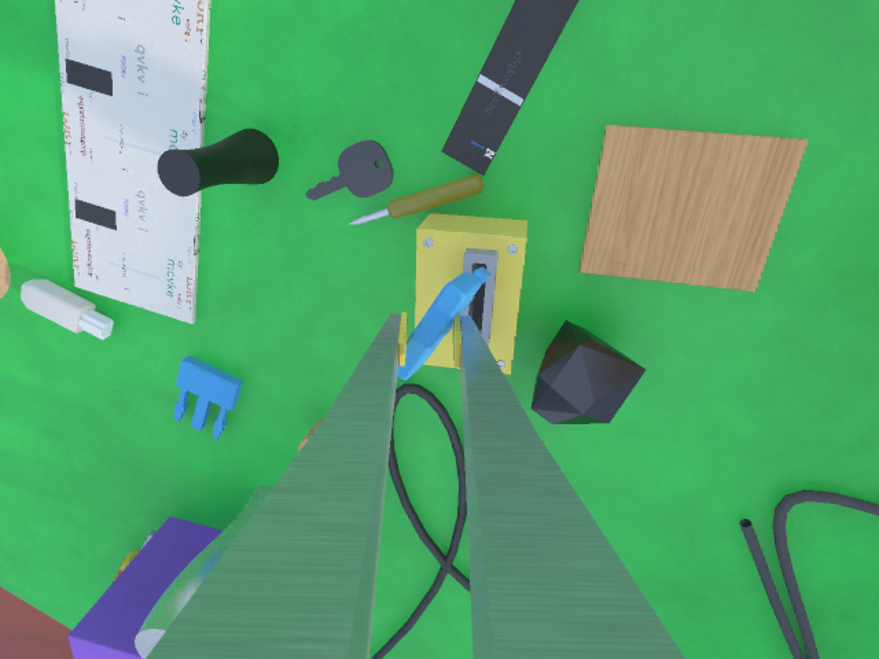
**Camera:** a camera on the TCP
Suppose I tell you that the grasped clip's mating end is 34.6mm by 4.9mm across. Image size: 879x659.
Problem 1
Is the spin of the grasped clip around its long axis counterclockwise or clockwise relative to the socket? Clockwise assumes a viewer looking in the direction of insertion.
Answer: clockwise

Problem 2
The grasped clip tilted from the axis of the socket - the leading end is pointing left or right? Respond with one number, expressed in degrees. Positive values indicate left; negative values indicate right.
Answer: -11

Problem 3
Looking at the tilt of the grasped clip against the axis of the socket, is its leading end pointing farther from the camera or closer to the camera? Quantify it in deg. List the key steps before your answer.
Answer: Leading end at (465, 299)
30 mm back along its center line: (443, 319)
If it were straight, that would be at (455, 329)
The difference has a component of 5.9 px closer to the camera
At about 2.51 px/mm, that's 5.9 / 2.51 = 2.4 mm
Its rear end leans asin(2.4 / 30) = 5° that way, so its leading end points farther from the camera
Final answer: farther, 5 degrees

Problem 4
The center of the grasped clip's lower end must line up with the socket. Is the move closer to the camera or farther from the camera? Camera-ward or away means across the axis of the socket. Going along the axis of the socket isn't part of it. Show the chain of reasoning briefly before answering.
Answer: Leading end at (465, 299), socket at (476, 302)
Gap along the axis ≈ 14.1 mm
Pushed straight in, it lands at (469, 288)
Its miss has a component of 11.8 px closer to the camera
Scale that way ≈ 2.12 px/mm
Offset = 11.8 / 2.12 = 5.6 mm
Final answer: farther

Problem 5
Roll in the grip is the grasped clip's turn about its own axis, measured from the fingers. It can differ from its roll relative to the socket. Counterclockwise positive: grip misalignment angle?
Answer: -32°

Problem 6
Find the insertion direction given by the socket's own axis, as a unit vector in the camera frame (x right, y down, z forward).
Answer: [0.16, -0.41, 0.90]

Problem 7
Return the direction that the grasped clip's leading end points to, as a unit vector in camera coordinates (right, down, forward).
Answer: [0.32, -0.28, 0.90]

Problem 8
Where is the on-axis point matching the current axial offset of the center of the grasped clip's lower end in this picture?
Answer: (473, 314)
